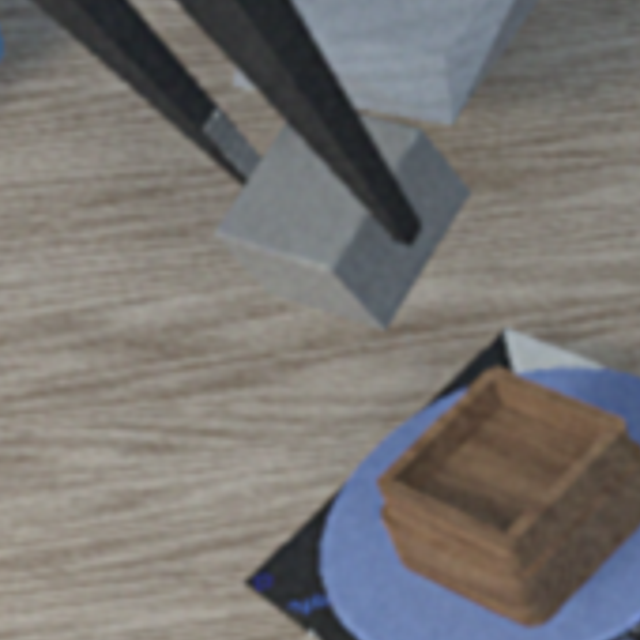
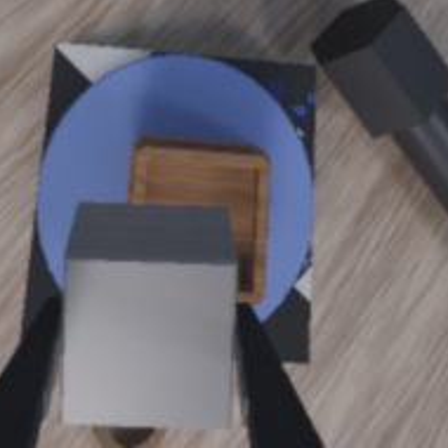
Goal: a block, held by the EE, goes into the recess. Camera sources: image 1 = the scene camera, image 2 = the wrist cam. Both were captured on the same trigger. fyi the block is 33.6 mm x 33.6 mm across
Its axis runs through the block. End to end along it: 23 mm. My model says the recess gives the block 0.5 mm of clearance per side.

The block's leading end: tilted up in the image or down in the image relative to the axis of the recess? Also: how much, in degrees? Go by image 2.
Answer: up, 16.4 degrees
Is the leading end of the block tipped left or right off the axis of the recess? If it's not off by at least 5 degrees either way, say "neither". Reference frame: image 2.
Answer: neither
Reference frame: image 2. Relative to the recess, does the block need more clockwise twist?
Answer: Yes.
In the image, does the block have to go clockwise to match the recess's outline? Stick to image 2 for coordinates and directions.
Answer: Yes.
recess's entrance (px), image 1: (499, 453)
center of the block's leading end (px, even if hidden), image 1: (370, 245)
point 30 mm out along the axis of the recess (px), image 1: (461, 351)
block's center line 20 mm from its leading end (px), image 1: (321, 188)
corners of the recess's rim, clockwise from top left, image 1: (390, 479), (493, 378), (610, 426), (505, 533)
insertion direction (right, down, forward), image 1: [0.30, 0.66, 0.69]
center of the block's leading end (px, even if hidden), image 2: (150, 276)
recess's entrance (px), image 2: (199, 224)
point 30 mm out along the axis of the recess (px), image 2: (208, 249)
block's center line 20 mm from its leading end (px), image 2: (148, 335)
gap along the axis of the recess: 54.5 mm
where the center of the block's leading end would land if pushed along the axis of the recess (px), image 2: (148, 225)
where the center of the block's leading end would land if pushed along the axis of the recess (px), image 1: (445, 434)
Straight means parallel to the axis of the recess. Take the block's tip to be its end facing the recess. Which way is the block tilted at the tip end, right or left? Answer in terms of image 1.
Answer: Right
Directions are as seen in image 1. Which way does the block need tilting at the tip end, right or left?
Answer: Left
